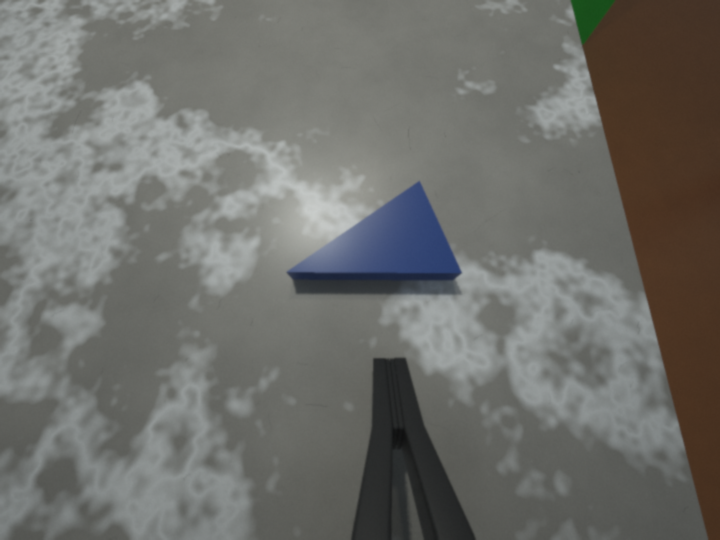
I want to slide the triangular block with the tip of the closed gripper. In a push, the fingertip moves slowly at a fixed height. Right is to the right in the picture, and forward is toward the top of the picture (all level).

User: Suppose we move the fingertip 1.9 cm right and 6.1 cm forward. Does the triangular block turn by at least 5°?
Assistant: Yes

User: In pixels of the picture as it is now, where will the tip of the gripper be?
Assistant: [420, 247]

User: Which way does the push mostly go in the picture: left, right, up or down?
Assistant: up

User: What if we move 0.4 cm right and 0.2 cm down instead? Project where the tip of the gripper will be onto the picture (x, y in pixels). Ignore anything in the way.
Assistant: [396, 368]

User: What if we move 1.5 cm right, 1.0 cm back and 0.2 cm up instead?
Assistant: [423, 393]

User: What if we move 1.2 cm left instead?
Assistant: [363, 368]
